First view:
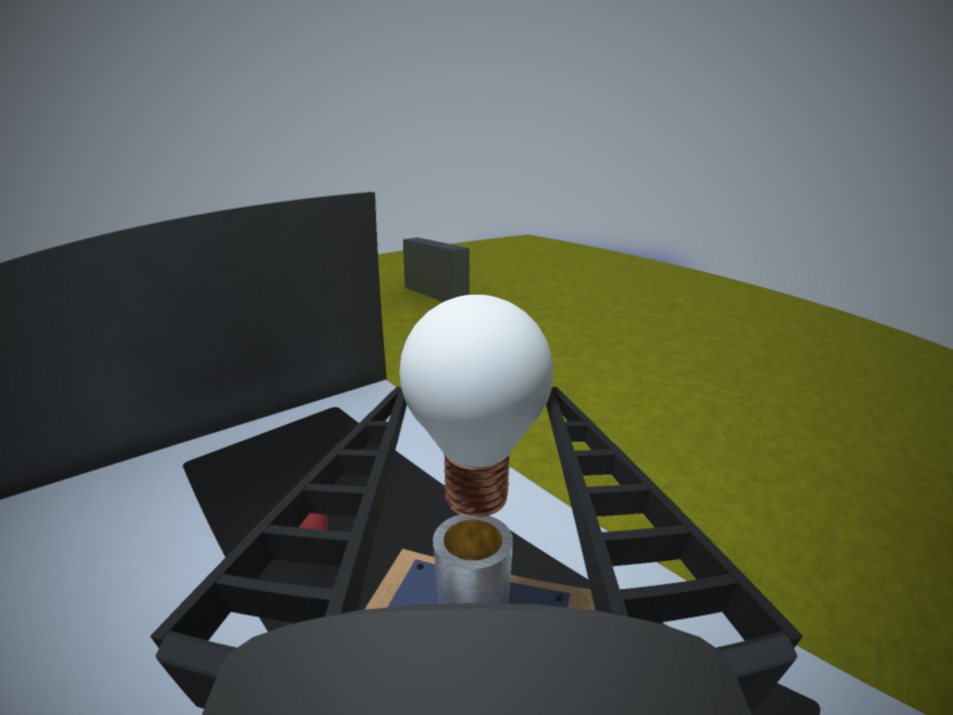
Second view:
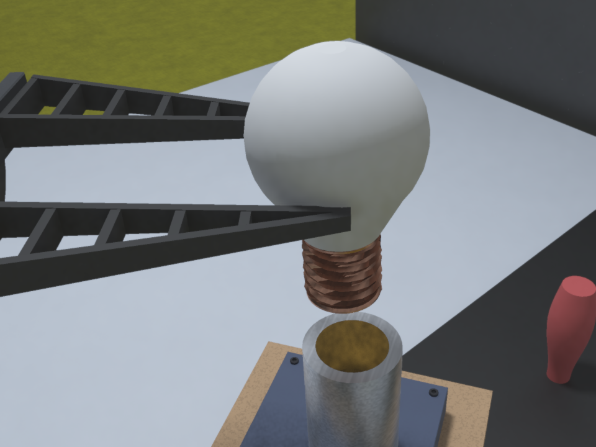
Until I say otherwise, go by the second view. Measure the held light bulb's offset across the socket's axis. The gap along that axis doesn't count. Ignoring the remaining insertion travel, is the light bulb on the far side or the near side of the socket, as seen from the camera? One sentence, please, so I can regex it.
It is on the near side.
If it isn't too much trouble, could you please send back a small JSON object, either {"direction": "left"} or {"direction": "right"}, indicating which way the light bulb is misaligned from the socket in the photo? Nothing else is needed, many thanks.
{"direction": "left"}
